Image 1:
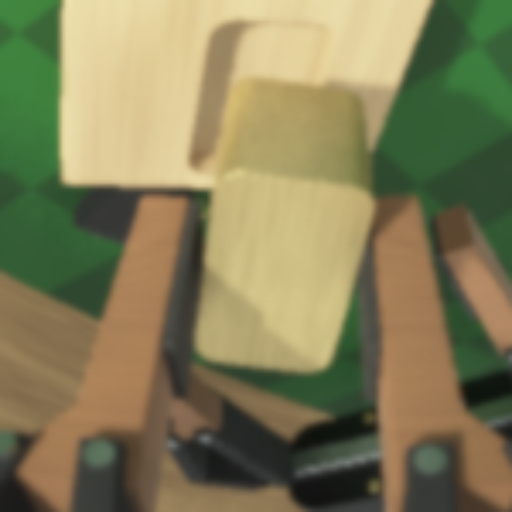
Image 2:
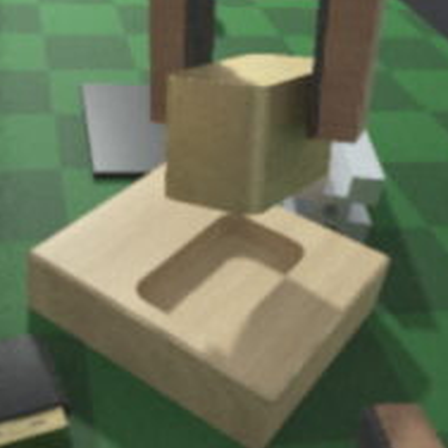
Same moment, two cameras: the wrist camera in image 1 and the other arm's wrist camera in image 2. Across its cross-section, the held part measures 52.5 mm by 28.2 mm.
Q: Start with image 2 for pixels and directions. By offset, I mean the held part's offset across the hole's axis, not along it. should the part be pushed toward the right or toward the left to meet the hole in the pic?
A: toward the left

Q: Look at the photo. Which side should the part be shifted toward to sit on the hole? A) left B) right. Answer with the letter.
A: A

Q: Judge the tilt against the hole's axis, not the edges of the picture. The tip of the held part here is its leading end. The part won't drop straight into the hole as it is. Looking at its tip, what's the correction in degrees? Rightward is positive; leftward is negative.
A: -7°

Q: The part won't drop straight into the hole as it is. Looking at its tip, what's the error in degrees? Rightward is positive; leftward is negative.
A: +7°

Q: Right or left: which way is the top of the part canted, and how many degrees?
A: Left, 7 degrees

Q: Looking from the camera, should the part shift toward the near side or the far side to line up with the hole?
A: Near side

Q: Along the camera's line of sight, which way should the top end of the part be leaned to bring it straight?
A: Toward the camera

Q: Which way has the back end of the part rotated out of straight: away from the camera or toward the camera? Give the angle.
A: Away from the camera, 15°
